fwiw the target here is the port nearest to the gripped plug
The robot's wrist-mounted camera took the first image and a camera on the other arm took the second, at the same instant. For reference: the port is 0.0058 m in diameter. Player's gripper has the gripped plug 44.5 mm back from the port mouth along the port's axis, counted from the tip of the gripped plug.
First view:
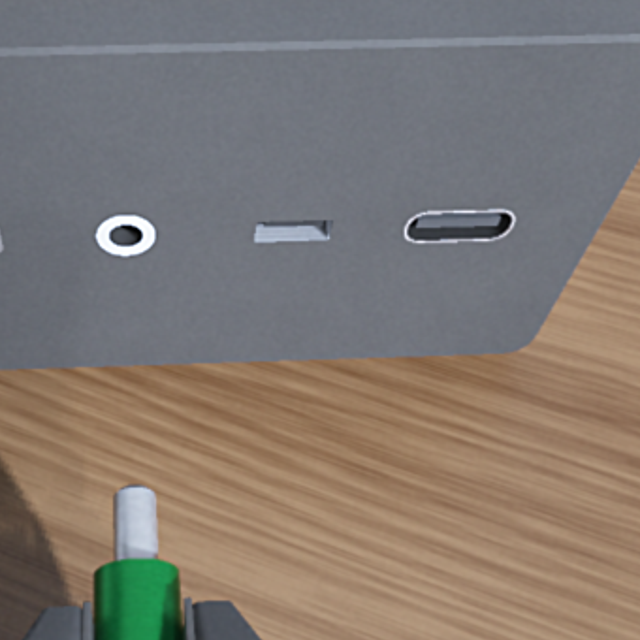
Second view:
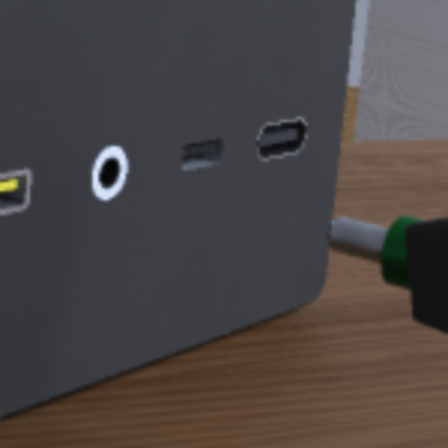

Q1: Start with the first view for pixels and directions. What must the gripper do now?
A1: It's lined up and straight, so guide it straight in.
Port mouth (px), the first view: (125, 235)
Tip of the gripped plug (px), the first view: (134, 491)
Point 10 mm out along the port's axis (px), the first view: (127, 284)
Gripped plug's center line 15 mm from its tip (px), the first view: (137, 607)
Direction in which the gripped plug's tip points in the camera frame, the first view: [-0.04, -0.78, 0.63]
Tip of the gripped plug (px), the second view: (334, 232)
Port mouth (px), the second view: (109, 172)
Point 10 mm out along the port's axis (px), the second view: (155, 185)
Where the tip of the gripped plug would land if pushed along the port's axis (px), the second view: (109, 172)
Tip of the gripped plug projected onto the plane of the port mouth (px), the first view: (126, 235)
